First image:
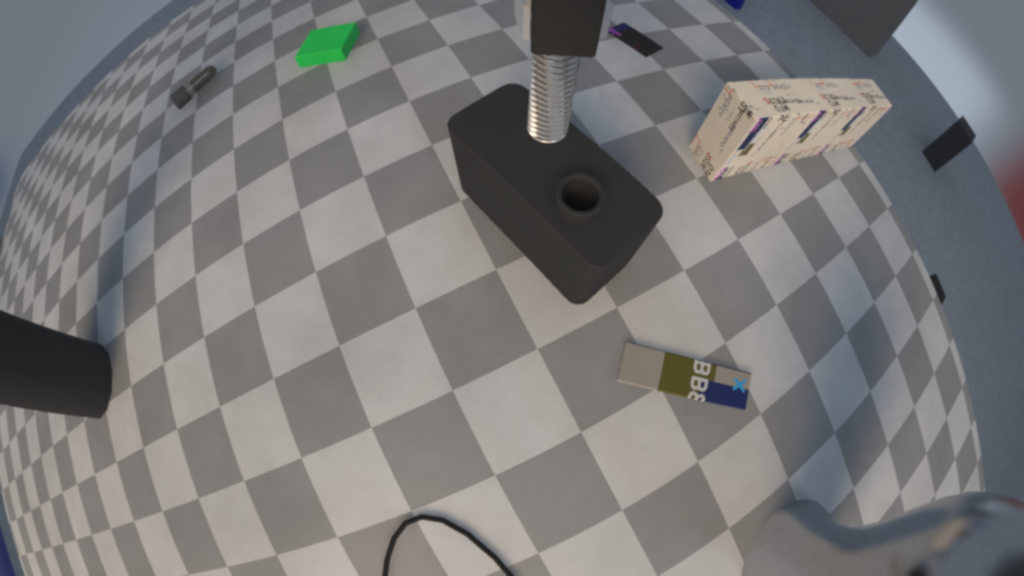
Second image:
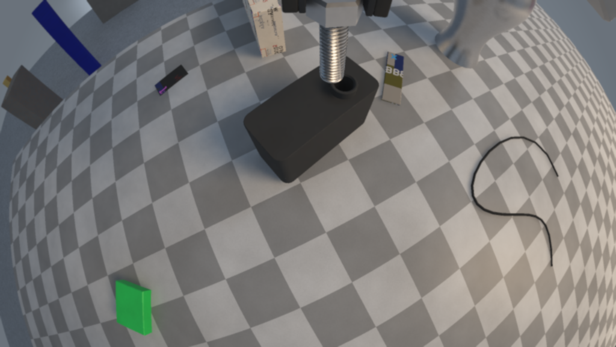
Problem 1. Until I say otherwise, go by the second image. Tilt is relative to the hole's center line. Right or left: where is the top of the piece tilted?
left
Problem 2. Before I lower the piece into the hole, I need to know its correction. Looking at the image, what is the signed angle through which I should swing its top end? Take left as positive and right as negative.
-2°
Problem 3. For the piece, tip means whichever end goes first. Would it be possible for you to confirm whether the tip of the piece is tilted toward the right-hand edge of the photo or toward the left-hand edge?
It is tilted toward the right-hand edge.
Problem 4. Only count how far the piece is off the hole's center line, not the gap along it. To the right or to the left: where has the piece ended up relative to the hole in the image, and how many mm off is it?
To the left, 7.3 mm
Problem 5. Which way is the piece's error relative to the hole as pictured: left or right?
Left
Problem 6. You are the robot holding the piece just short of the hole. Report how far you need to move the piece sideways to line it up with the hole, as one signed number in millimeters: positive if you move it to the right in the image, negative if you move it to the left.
+7.3 mm
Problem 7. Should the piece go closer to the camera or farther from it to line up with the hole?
Farther
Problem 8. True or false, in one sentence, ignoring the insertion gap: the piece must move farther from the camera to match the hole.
True, it must move farther from the camera.
